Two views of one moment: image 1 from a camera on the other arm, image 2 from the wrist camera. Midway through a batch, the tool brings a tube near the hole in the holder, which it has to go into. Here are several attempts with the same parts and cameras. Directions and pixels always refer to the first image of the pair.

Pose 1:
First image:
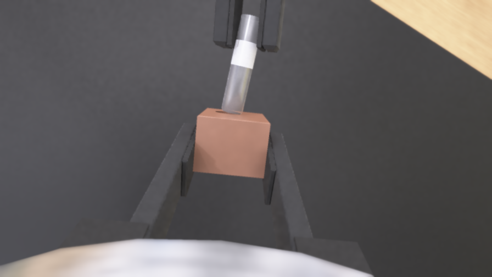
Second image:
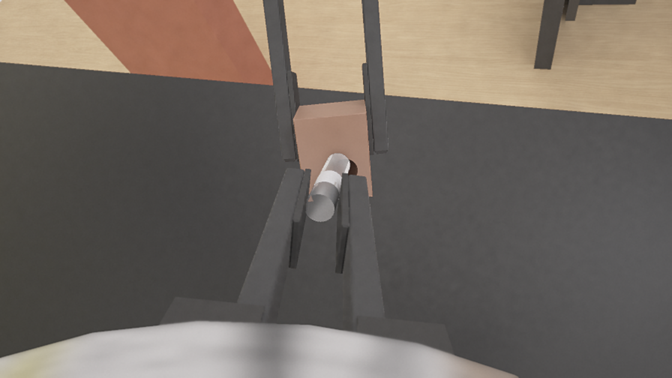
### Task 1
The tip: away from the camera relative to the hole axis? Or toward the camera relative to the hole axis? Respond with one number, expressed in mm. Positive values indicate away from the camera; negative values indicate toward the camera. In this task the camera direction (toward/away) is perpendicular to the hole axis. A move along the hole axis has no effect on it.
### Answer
-3.9
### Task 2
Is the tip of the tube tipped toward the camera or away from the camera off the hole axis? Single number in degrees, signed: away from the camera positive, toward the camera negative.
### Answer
2
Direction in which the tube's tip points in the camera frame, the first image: [-0.23, 0.95, 0.21]

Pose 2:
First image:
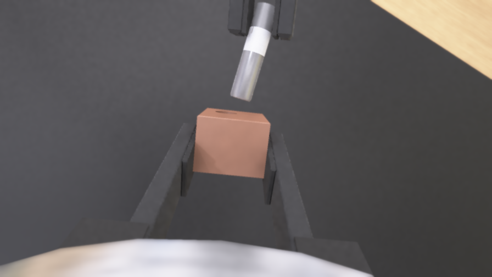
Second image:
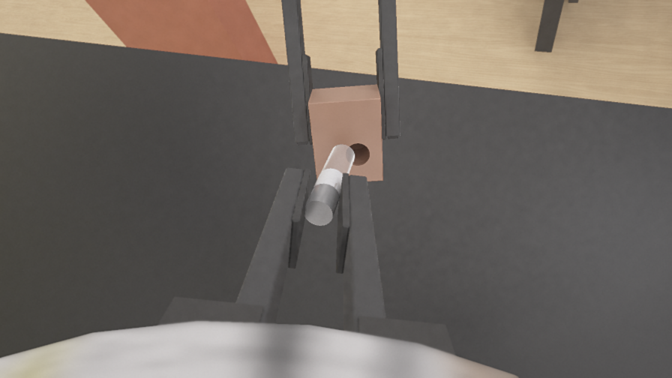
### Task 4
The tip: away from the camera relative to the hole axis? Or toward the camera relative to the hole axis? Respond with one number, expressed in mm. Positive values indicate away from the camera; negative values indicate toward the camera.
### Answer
-4.0
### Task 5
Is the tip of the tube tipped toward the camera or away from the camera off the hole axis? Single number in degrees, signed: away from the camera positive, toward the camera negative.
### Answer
-4
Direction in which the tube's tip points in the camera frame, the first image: [-0.29, 0.95, 0.10]

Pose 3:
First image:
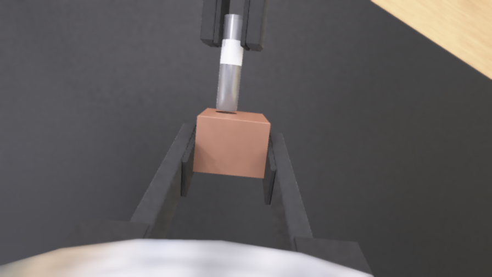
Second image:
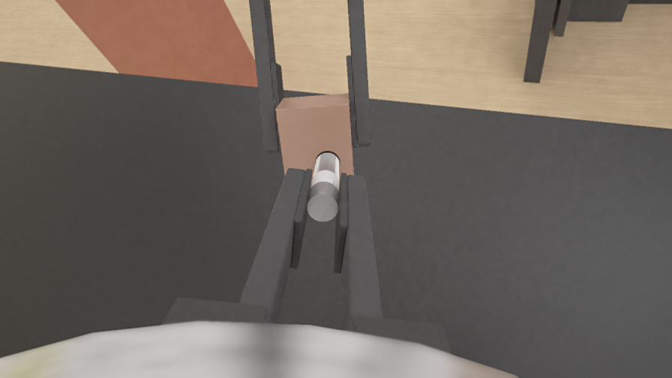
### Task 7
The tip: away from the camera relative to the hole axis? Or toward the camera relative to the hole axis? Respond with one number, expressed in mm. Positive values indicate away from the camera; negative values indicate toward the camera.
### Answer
0.0
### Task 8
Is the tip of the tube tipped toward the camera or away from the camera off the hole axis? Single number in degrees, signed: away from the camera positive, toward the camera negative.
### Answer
0
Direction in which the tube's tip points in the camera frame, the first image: [-0.11, 0.98, 0.18]

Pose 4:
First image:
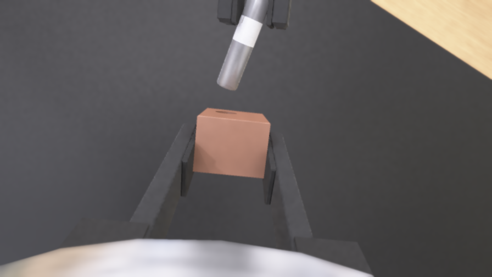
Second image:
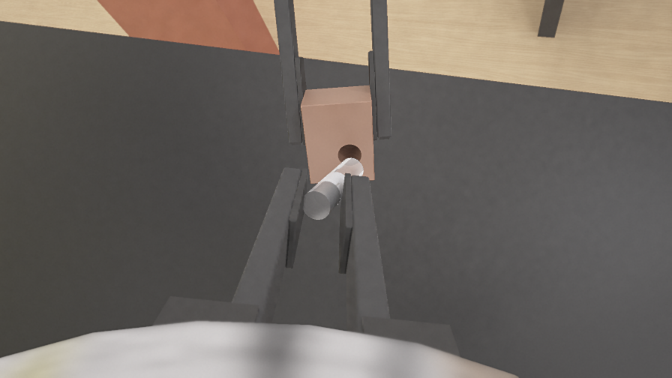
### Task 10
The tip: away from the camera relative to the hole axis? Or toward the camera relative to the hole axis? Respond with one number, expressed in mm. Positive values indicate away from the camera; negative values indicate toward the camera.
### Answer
0.7
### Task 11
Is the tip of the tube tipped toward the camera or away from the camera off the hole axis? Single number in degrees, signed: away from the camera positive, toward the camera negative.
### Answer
12
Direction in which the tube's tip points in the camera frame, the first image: [-0.38, 0.86, 0.34]

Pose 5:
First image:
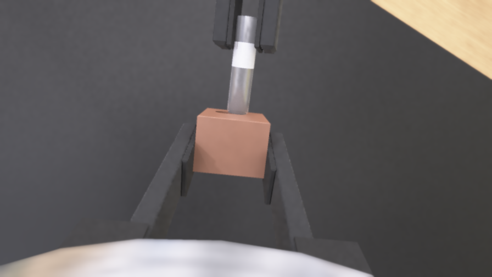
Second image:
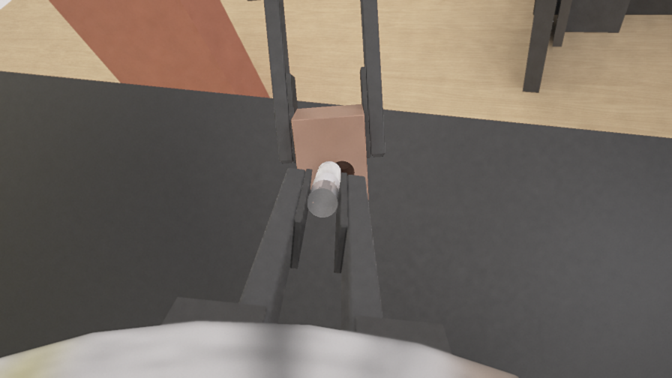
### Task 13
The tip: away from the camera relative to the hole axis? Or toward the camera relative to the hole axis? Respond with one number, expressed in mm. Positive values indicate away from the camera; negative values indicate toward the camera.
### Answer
-0.8
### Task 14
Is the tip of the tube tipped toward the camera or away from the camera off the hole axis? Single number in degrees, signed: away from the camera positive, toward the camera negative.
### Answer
7
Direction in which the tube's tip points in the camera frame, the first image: [-0.12, 0.95, 0.29]
